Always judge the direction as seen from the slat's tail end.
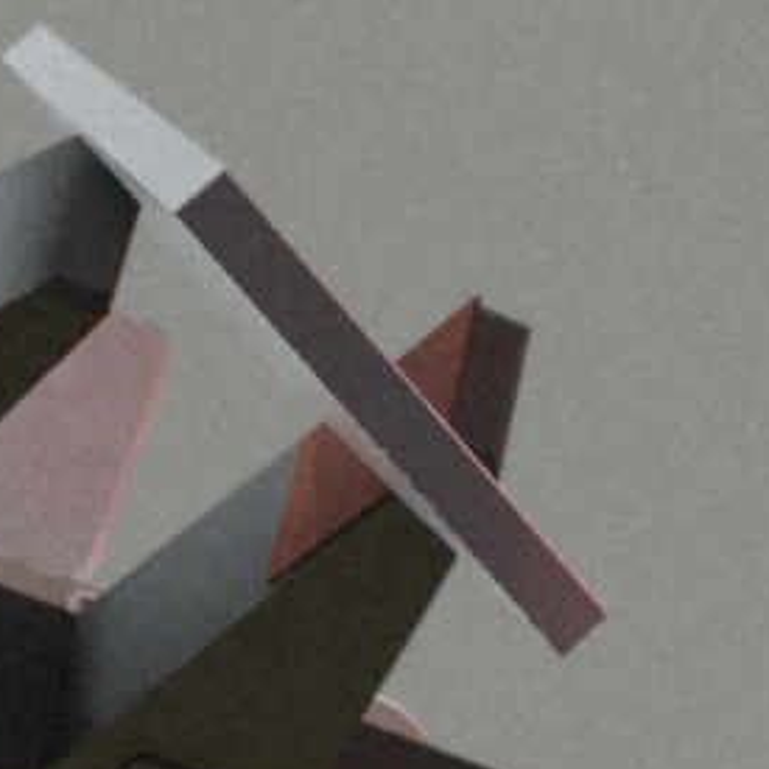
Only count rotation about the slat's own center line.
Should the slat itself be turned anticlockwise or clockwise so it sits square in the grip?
clockwise
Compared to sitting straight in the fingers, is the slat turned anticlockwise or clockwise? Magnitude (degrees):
anticlockwise, 25°
